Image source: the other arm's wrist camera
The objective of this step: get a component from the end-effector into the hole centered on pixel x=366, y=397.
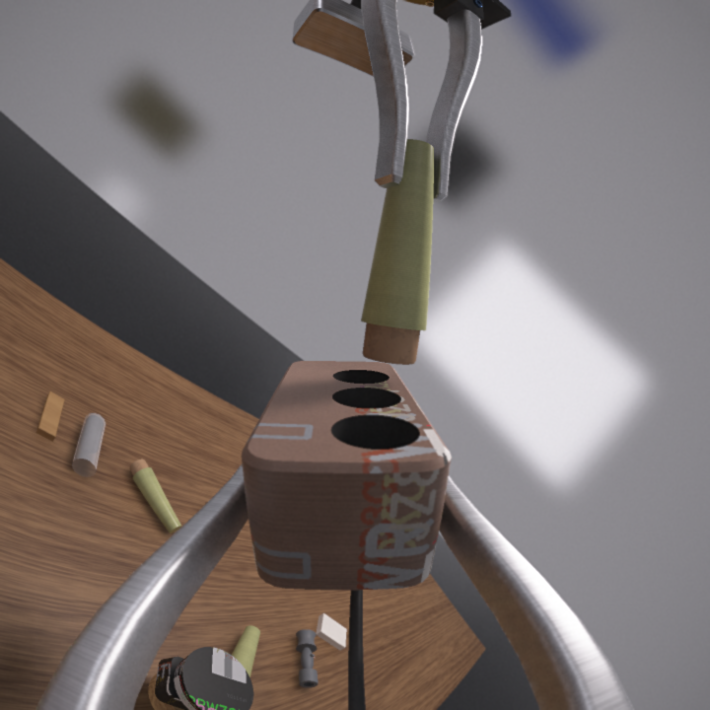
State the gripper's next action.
Swing the component's rear end 5.5 degrees left and 2.8 degrees closer to the camera, pivoting on its tip. Move the component 6.4 mm left and 19.1 mm closer to the camera. Then guide it straight in.
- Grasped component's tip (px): [388, 359]
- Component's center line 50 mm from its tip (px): [407, 214]
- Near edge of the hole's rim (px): [365, 408]
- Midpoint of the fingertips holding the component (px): [411, 193]
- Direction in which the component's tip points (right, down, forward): [-0.12, 0.98, 0.17]
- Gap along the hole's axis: 7.9 mm
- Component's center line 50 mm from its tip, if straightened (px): [393, 212]
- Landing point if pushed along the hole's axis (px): [387, 381]
